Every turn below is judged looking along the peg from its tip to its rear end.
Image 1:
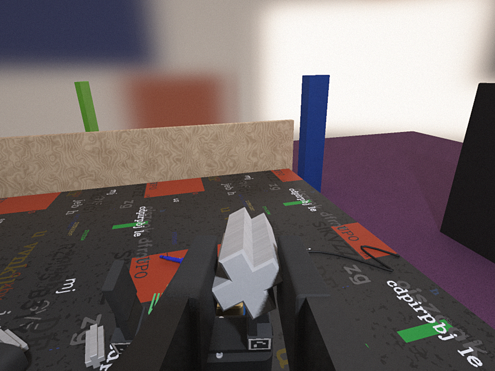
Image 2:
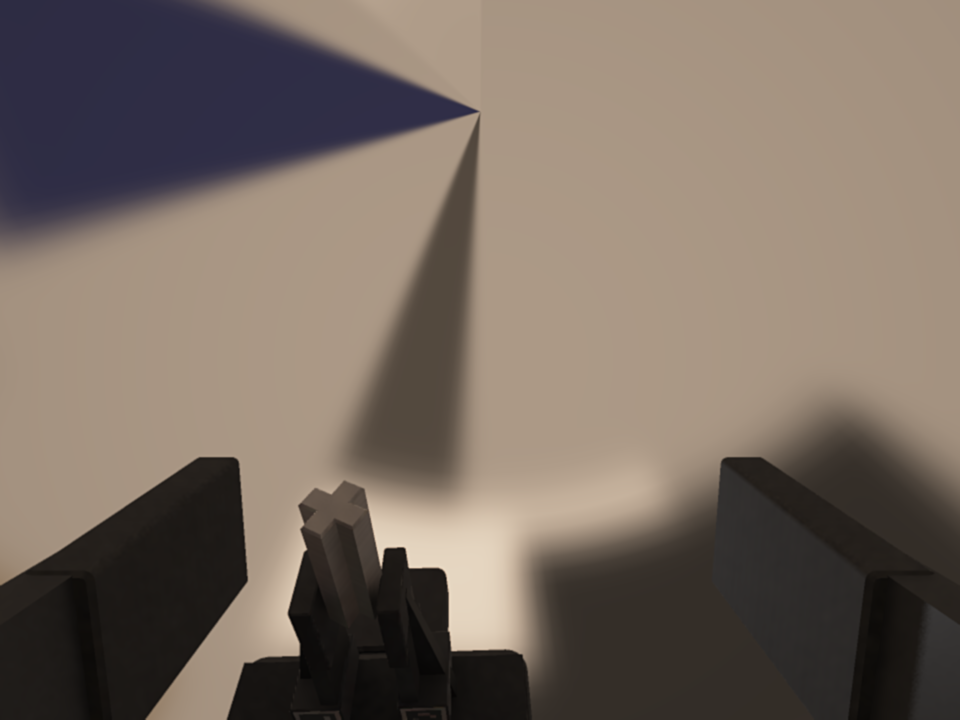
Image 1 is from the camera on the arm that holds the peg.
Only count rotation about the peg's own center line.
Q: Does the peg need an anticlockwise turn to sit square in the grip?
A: yes

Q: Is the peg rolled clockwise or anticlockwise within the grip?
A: clockwise
